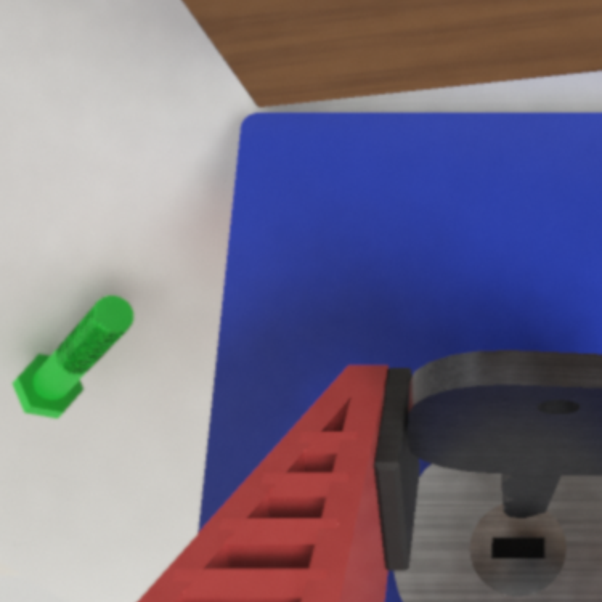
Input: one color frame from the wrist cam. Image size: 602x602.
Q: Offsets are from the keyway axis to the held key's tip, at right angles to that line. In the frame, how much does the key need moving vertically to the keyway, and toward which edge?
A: 3.0 mm, toward the bottom edge
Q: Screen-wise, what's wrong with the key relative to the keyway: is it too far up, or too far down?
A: It's too far up on the screen.
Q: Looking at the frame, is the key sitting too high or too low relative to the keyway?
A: Too high
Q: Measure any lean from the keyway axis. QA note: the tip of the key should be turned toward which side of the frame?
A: Right
